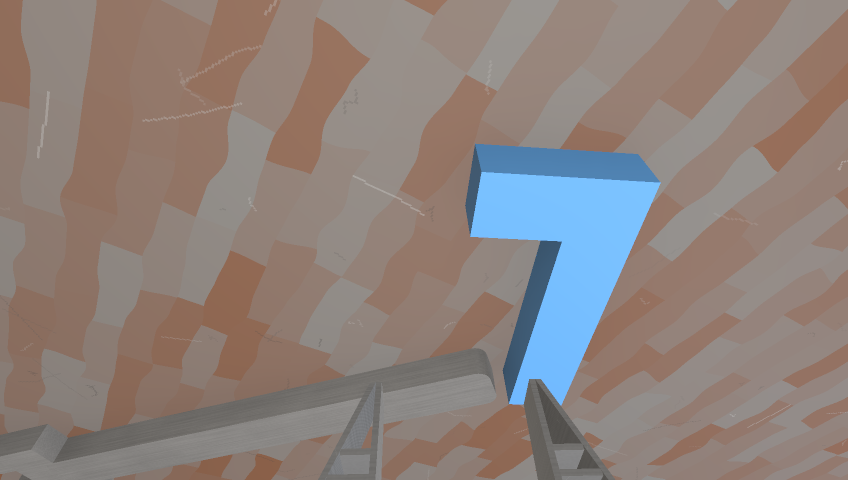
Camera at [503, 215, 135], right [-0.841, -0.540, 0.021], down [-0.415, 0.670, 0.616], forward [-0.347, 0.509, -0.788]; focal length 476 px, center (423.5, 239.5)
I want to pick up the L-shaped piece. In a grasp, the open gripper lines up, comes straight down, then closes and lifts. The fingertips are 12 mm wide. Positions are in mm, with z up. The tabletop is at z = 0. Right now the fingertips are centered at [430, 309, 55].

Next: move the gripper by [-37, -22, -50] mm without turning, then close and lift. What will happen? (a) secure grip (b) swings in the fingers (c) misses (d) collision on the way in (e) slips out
a
